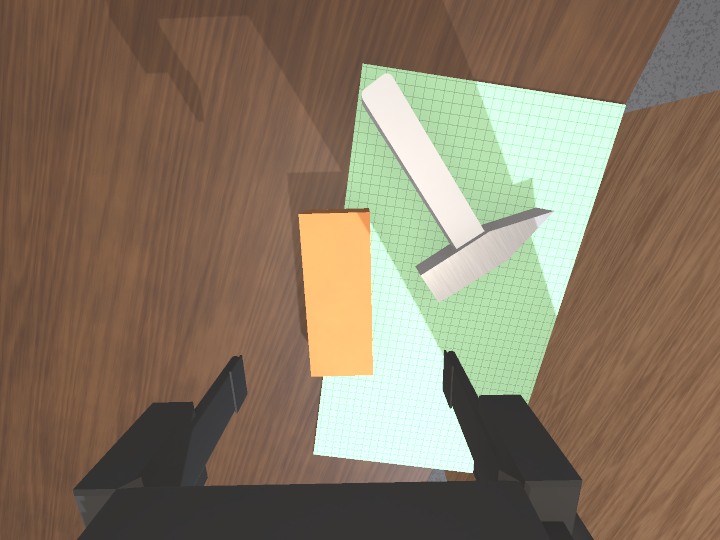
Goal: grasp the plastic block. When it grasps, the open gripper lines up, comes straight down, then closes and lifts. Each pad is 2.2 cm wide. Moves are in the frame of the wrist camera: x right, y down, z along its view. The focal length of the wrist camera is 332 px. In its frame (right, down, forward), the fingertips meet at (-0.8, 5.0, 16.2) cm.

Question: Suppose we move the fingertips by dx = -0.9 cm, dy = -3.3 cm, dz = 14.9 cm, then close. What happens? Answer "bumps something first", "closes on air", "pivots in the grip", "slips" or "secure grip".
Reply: secure grip
